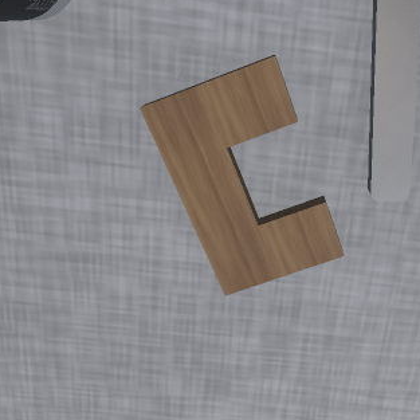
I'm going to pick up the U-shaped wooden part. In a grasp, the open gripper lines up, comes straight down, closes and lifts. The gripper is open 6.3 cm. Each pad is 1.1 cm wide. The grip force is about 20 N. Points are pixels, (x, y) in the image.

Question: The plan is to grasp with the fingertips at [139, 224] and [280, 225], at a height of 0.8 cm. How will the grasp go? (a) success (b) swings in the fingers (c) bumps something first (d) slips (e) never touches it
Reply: c
